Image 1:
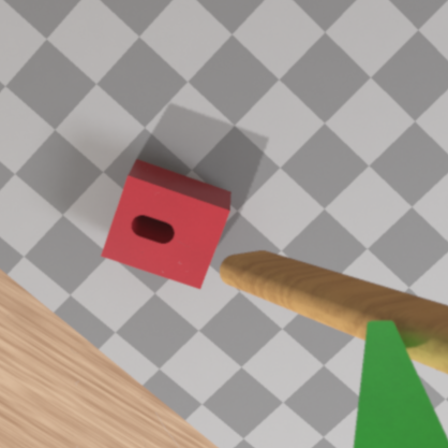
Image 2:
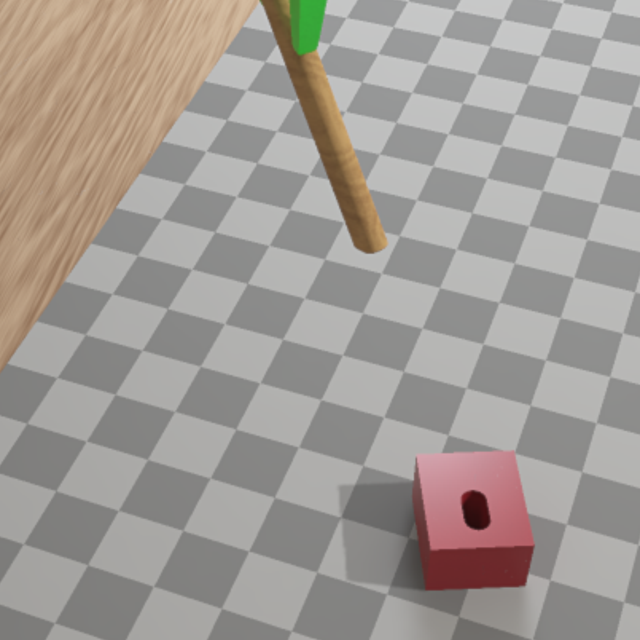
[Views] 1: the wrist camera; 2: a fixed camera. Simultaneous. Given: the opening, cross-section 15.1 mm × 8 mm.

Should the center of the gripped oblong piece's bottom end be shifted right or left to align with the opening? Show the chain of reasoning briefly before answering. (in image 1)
Tip at (246, 267), opening at (152, 229)
Gap along the axis ≈ 88.1 mm
Pushed straight in, it lands at (245, 161)
Its miss has a component of 79.1 px right
Scale that way ≈ 2.99 px/mm
Offset = 79.1 / 2.99 = 26.5 mm
So: left

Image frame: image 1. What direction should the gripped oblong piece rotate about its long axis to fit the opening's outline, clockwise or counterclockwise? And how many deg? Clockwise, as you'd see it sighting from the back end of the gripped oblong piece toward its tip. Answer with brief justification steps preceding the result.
Across its tip, its midline runs from (245, 253) to (246, 280)
Matched to the opening, that would run from (249, 254) to (243, 280)
So it's rolled about 19° counterclockwise
So: clockwise, 19°

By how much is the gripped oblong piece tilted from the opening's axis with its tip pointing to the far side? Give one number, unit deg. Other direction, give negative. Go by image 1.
17

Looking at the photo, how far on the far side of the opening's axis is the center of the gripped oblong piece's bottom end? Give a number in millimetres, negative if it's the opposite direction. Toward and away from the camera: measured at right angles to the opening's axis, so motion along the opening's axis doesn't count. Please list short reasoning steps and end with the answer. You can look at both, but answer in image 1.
Image 1: tip at (246, 267), opening at (152, 229)
Image 2: tip at (371, 246), opening at (475, 509)
Let g be the gap along the axis, d the offset away from image 1's camera, and s the offset to the right in image 1
s ≈ 26.4 mm
In image 1 it looks 1.7 mm out along the axis: 0.36 g + 0.92 d - 0.13 s = 1.7
In image 2 it looks 63.5 mm out along the axis: 0.61 g + 0.33 d + 0.72 s = 63.5
Solving: g = 88.7 mm, d = -29.1 mm
So: -29.1

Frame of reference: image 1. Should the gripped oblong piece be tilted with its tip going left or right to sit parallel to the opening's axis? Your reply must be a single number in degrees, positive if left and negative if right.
-27
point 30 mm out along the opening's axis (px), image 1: (141, 264)
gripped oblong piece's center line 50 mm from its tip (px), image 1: (396, 319)
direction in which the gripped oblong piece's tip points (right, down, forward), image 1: [-0.49, -0.06, 0.87]
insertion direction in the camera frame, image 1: [0.00, -0.27, 0.96]
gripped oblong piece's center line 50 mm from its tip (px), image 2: (304, 67)
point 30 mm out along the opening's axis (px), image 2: (485, 445)
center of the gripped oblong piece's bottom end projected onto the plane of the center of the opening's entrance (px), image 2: (359, 459)
